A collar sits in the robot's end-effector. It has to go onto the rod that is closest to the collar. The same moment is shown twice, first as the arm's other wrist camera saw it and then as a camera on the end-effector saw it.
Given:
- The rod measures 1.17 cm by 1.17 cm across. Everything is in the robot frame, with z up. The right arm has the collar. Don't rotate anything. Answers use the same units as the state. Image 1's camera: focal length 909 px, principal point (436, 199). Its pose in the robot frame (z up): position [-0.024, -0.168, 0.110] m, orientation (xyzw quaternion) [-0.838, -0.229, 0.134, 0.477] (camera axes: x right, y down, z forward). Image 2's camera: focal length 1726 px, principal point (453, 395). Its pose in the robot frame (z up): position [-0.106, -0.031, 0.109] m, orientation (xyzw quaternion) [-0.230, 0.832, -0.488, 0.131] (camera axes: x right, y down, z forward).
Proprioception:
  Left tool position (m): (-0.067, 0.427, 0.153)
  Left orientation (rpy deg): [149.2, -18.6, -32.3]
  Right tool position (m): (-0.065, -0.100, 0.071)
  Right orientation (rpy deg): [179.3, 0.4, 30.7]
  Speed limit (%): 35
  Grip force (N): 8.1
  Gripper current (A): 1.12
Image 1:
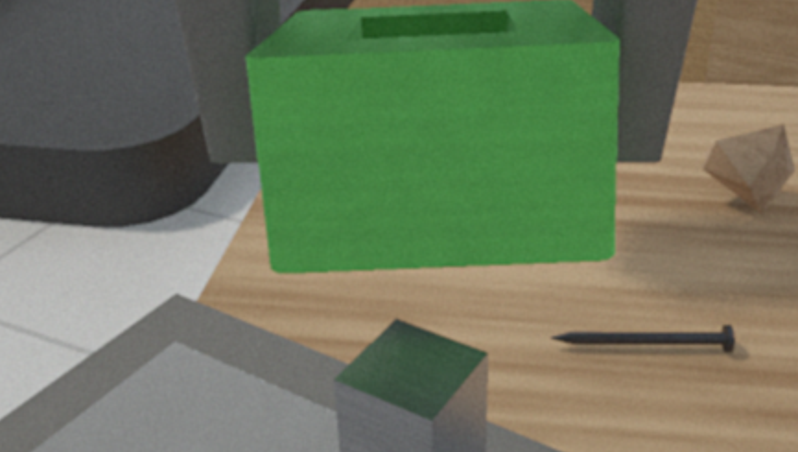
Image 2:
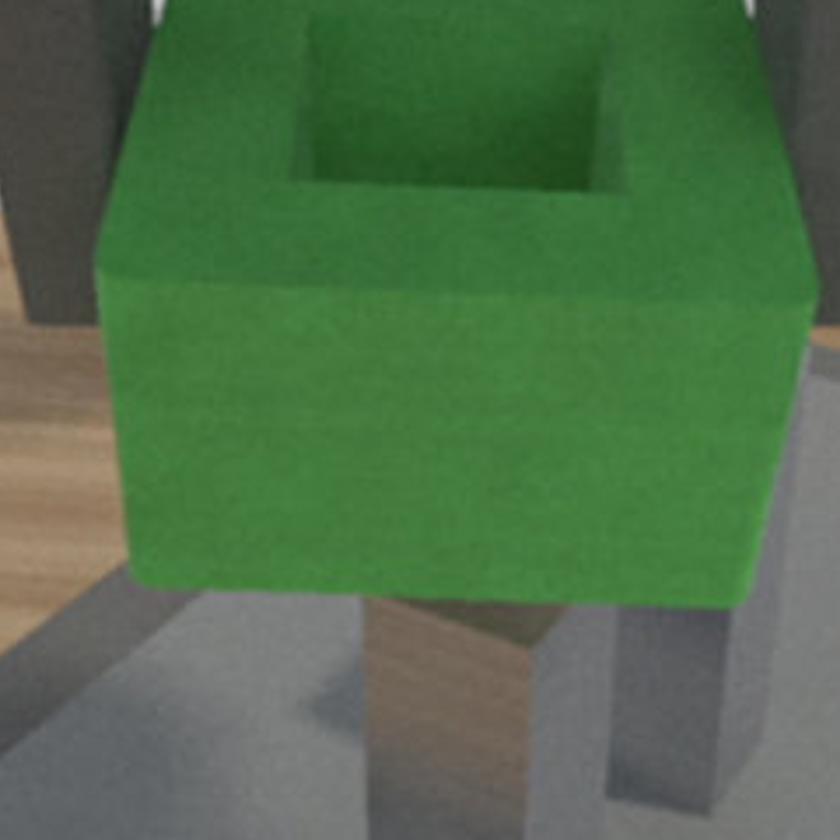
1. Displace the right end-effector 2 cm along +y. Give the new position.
(-0.065, -0.080, 0.071)
